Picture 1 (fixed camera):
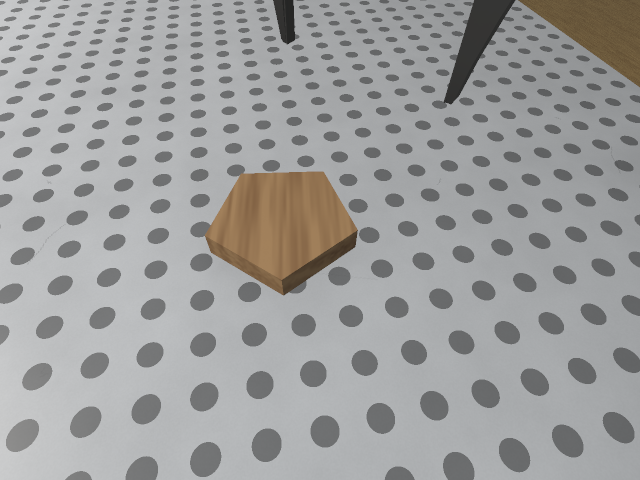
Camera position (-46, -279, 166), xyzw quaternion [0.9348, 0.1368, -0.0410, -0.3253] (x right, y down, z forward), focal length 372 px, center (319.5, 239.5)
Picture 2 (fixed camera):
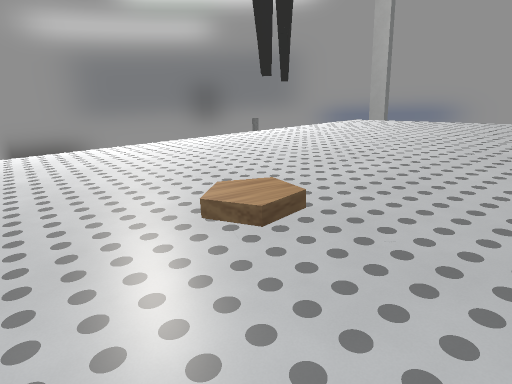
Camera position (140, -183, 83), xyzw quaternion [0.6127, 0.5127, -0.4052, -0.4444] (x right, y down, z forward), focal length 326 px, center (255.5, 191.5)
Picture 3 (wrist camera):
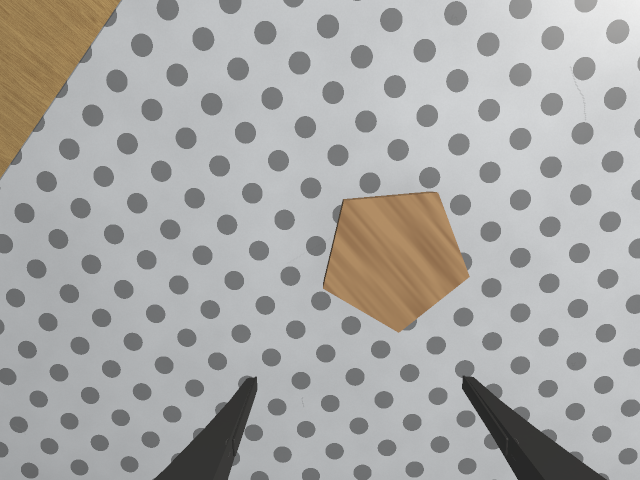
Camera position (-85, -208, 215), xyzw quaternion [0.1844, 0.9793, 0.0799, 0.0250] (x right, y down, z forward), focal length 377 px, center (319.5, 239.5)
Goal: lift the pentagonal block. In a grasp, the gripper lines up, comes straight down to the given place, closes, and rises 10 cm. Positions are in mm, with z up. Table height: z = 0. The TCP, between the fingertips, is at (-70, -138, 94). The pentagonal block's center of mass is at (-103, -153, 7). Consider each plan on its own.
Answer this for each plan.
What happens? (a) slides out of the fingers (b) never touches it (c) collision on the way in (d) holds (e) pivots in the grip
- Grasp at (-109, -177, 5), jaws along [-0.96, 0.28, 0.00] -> d
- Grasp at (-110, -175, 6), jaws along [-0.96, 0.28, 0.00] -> d
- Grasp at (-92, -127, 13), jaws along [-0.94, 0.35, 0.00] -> a
